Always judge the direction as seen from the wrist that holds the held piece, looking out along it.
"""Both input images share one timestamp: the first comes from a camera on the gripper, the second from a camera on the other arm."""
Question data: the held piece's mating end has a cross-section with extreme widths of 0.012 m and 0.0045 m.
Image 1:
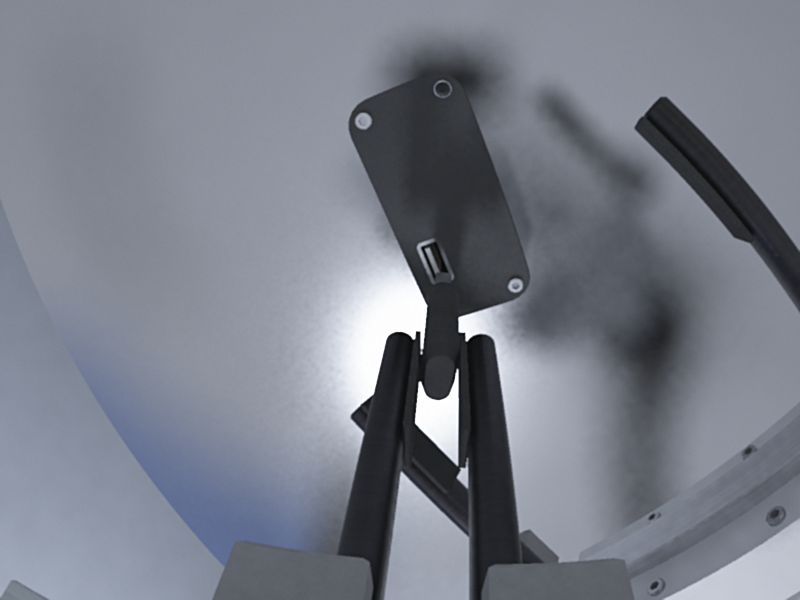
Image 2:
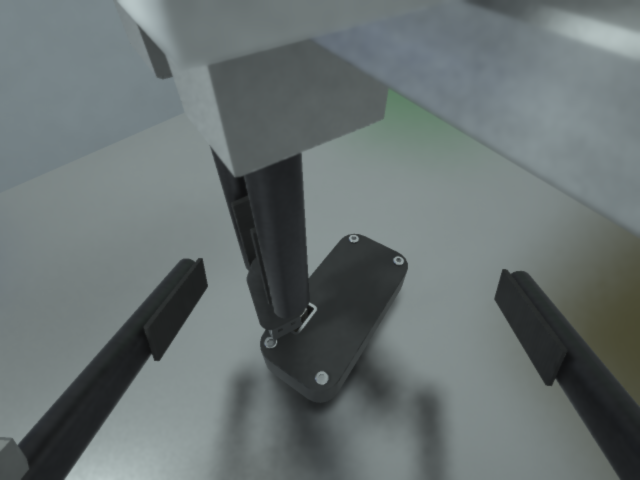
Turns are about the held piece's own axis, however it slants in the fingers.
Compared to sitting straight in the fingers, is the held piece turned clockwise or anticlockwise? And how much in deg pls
clockwise, 4 degrees
